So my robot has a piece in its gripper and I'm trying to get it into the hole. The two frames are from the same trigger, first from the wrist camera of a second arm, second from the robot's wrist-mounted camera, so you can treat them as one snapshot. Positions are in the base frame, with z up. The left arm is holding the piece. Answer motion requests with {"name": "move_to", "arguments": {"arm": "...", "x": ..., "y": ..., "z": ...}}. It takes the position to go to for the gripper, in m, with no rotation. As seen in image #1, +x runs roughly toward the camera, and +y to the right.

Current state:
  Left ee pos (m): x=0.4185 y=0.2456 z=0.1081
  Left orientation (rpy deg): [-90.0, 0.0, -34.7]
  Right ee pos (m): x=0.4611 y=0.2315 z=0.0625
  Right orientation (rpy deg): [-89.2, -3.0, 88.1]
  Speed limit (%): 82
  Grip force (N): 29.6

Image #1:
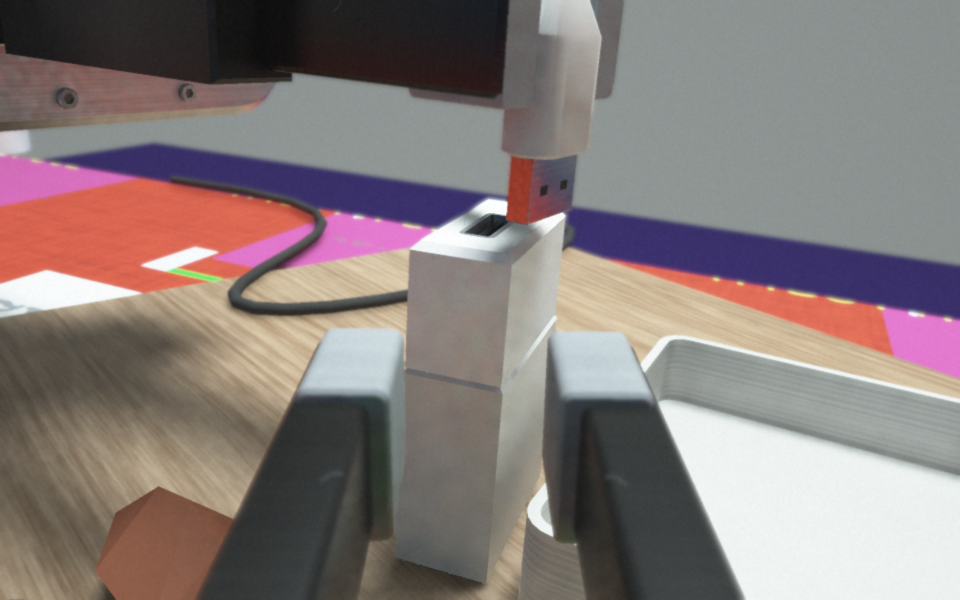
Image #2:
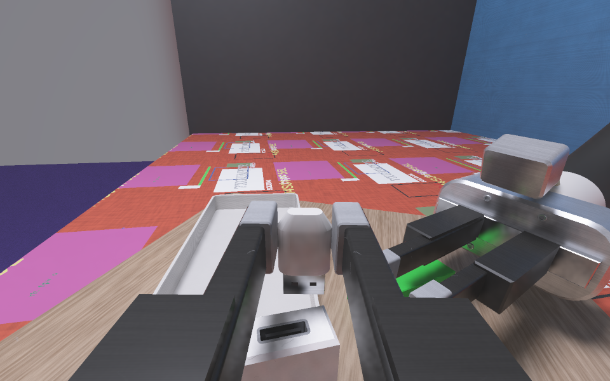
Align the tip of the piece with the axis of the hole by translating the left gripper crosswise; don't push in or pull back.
{"name": "move_to", "arguments": {"arm": "left", "x": 0.4038, "y": 0.2376, "z": 0.1081}}

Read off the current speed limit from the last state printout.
82%
